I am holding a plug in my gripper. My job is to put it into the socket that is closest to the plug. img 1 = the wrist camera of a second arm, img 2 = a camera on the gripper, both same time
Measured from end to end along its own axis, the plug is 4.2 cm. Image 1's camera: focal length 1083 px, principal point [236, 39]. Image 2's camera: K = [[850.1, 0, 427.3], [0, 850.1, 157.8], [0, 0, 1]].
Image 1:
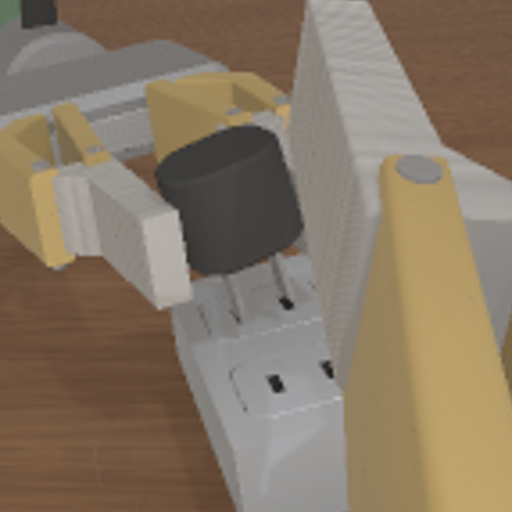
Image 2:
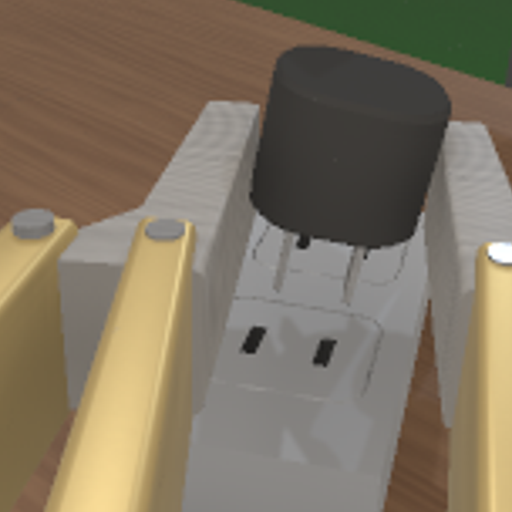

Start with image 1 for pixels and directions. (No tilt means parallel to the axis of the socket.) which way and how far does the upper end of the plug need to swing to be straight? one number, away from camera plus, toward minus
+2°
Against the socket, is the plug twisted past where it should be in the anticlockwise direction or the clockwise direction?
anticlockwise
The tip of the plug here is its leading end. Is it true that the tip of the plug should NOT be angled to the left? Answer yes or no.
no
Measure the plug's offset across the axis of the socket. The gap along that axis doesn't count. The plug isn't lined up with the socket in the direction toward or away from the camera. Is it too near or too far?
Too near
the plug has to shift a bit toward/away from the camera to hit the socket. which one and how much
away, 10.3 mm
